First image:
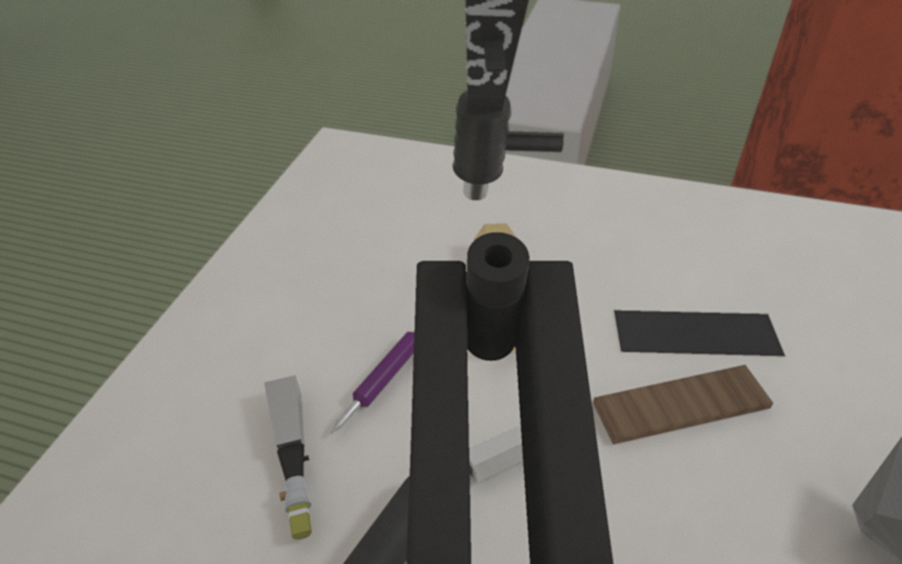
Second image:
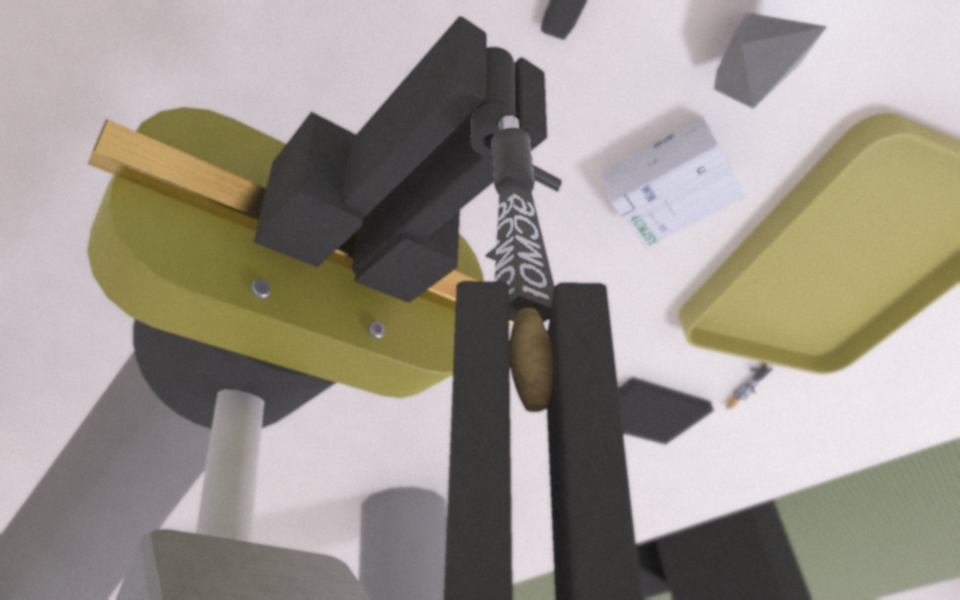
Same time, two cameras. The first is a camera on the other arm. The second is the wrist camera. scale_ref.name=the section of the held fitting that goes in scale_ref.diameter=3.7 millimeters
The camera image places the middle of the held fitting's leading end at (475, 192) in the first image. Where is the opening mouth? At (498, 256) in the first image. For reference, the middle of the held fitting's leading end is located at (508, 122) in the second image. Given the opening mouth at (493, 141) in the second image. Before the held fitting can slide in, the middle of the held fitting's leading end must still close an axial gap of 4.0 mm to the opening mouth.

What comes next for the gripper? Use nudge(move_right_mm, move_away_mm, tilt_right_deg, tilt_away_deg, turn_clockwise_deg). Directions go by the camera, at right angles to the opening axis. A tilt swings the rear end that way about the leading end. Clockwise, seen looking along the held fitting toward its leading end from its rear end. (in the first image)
nudge(4.0, -8.4, -2, -3, 0)
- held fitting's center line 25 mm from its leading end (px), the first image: (491, 37)
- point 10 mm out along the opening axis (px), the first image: (503, 209)
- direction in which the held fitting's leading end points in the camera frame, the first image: [-0.04, 0.61, 0.79]
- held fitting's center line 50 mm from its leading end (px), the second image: (531, 362)
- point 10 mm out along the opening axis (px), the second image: (492, 179)
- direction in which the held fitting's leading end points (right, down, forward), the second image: [-0.05, -0.84, 0.53]
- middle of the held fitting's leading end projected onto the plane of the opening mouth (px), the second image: (508, 107)
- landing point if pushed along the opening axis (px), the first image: (474, 210)

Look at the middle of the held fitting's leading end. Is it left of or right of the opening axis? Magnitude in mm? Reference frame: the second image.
right, 3 mm

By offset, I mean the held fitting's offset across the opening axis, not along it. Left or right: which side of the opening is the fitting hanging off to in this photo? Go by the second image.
right

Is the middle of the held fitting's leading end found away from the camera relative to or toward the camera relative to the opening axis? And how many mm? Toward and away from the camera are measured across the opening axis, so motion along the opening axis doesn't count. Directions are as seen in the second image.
toward, 9 mm

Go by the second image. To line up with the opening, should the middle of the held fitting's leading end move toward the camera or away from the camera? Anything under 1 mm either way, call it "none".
away
